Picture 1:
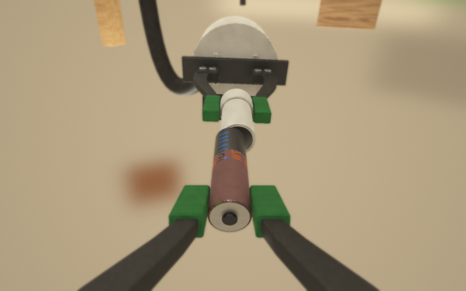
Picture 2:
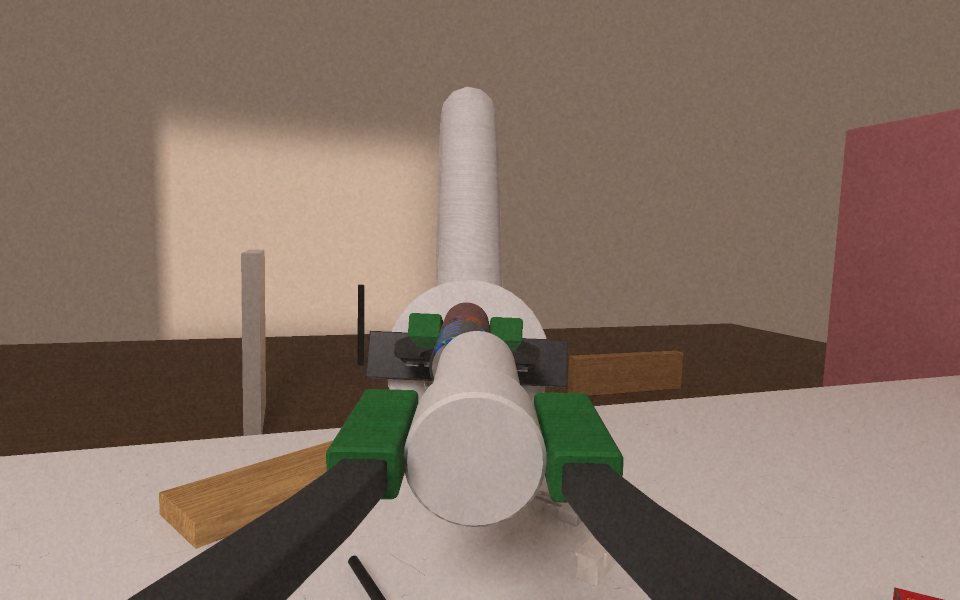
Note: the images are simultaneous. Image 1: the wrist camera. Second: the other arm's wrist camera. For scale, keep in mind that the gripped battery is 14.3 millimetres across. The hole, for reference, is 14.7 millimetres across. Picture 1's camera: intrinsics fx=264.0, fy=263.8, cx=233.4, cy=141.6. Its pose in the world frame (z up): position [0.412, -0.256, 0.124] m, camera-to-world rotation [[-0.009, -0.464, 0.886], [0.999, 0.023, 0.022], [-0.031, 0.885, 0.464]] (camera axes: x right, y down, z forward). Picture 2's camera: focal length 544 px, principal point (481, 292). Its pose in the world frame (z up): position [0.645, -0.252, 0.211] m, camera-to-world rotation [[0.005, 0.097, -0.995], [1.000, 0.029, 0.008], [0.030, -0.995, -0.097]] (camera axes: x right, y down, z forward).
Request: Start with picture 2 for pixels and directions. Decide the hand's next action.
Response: Shift the gripped battery 3.7 mm to the right. Then push it straight in.
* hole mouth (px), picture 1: (237, 139)
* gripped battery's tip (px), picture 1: (230, 140)
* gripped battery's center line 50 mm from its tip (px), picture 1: (229, 217)
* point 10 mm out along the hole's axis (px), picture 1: (238, 150)
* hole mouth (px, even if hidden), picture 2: (476, 368)
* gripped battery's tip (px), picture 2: (460, 367)
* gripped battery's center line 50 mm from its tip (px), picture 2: (466, 324)
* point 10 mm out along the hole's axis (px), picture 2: (477, 356)
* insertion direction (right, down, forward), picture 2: [0.00, 0.15, -0.99]
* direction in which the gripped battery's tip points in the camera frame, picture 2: [0.00, 0.14, -0.99]
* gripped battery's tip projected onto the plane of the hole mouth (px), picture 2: (460, 368)
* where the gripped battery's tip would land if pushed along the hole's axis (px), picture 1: (230, 139)

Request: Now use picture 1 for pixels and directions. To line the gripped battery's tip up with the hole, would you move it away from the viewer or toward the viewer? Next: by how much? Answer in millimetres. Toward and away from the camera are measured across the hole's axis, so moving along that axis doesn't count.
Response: away, 0.3 mm
